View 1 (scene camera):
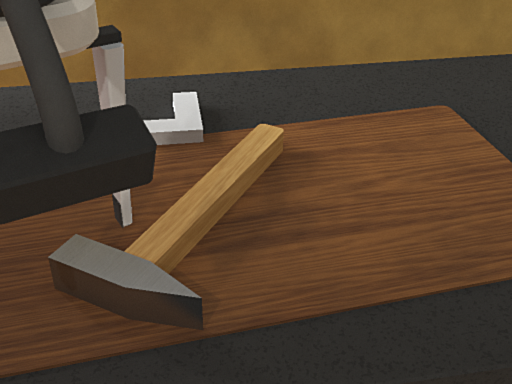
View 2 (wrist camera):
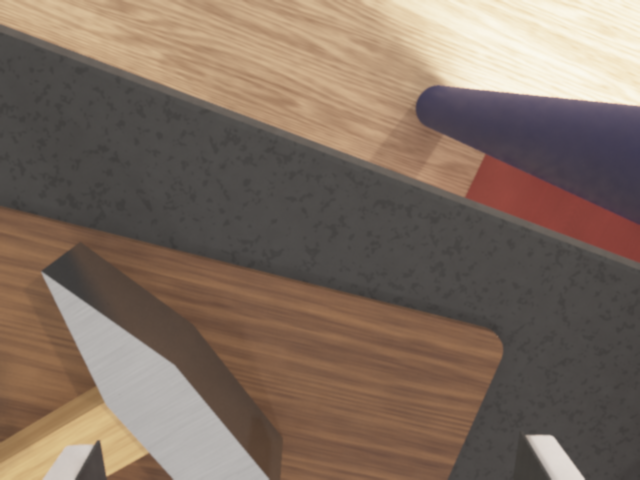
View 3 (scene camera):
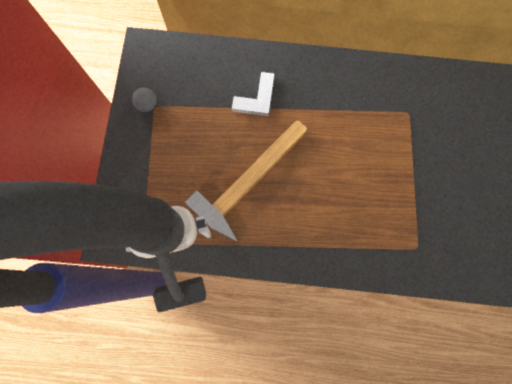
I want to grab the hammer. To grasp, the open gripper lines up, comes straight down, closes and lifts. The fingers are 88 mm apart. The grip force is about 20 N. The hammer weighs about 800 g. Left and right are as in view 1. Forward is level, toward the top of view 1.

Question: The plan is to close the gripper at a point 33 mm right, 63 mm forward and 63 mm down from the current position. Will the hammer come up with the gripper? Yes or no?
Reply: No
